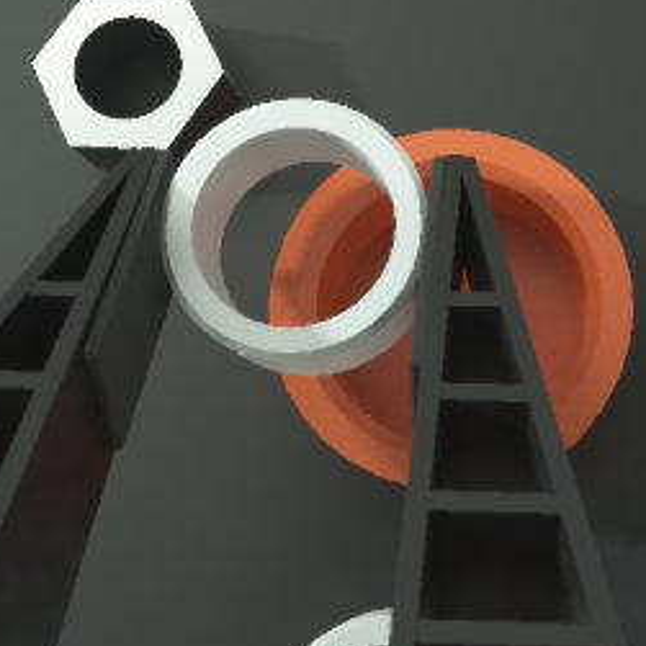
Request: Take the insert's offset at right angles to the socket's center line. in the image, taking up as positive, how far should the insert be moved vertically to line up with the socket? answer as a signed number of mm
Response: -5.8 mm
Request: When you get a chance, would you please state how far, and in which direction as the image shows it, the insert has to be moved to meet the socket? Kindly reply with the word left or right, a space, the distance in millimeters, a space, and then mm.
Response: right 18.1 mm
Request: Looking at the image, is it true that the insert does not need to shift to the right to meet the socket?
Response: No
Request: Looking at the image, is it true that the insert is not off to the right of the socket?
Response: Yes
